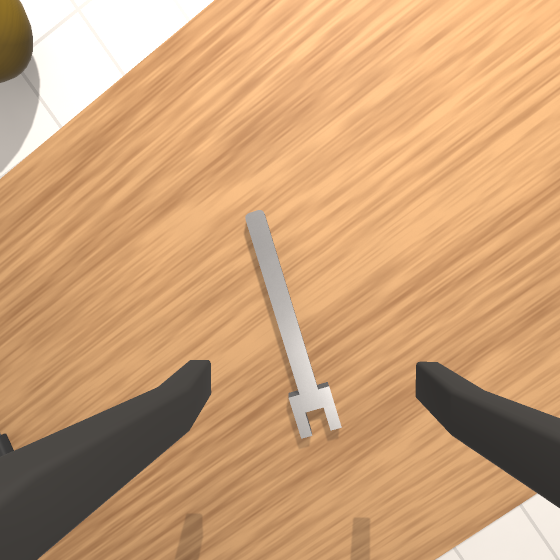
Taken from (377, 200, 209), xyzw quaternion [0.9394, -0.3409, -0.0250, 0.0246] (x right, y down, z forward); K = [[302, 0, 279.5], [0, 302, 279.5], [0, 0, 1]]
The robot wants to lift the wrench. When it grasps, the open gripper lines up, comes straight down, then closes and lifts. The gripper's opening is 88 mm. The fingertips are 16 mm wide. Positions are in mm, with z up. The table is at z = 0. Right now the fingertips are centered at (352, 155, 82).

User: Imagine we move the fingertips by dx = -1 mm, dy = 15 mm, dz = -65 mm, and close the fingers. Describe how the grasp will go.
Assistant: The fingers miss it, and close on air.

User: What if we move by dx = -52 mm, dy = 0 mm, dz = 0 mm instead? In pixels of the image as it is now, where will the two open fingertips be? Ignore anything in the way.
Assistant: (123, 450) and (320, 454)

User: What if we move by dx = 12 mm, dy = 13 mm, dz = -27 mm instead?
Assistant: (226, 325) and (397, 326)

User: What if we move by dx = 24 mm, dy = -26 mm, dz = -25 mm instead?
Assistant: (291, 368) and (464, 370)

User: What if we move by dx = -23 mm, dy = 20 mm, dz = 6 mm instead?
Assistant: (135, 381) and (347, 384)

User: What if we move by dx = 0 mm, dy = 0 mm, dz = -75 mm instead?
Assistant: (239, 335) and (369, 336)

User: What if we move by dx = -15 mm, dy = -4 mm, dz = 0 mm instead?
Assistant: (191, 406) and (393, 409)

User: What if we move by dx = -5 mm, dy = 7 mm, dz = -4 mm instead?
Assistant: (194, 369) and (391, 370)

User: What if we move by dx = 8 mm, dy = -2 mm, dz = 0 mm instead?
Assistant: (228, 369) and (434, 371)
